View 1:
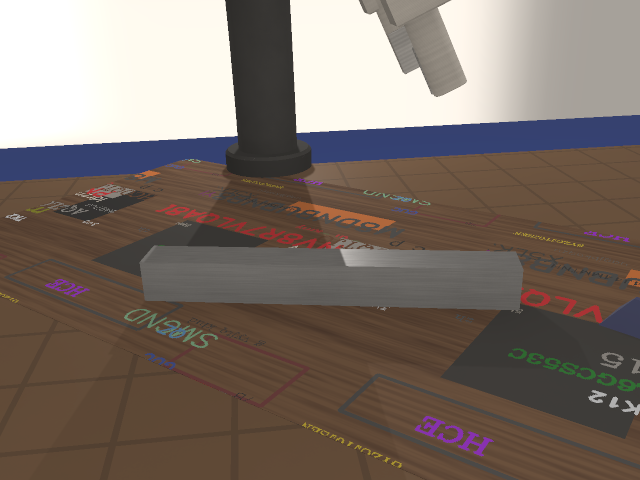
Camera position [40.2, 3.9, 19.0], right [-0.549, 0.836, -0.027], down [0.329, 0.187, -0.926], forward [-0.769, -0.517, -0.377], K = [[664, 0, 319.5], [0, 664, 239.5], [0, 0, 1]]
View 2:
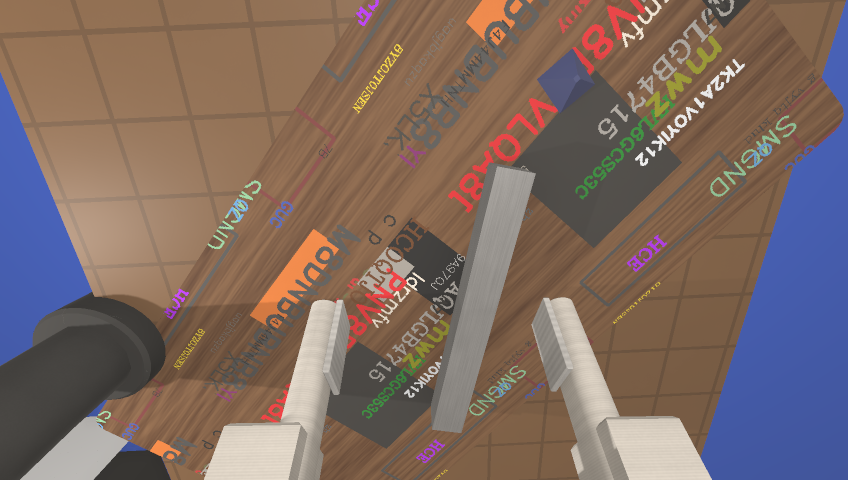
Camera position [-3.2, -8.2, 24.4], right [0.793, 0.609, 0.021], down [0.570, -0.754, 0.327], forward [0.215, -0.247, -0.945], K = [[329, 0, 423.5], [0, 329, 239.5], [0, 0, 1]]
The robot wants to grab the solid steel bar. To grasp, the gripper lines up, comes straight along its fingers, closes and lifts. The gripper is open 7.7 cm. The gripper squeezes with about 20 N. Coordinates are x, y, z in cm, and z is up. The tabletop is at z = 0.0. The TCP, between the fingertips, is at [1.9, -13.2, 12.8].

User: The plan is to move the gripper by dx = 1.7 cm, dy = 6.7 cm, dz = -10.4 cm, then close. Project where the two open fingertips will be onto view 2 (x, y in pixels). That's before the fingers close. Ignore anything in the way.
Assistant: [455, 171] and [569, 171]

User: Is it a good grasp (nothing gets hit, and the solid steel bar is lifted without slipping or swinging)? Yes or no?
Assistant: No

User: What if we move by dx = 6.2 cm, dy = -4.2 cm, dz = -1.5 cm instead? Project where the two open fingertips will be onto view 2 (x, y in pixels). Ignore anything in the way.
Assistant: [409, 416] and [556, 413]

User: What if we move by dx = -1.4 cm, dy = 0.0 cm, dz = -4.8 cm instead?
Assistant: [342, 250] and [486, 249]

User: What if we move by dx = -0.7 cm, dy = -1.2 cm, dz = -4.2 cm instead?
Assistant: [338, 280] and [484, 278]

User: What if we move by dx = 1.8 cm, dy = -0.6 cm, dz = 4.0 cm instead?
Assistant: [360, 427] and [610, 423]
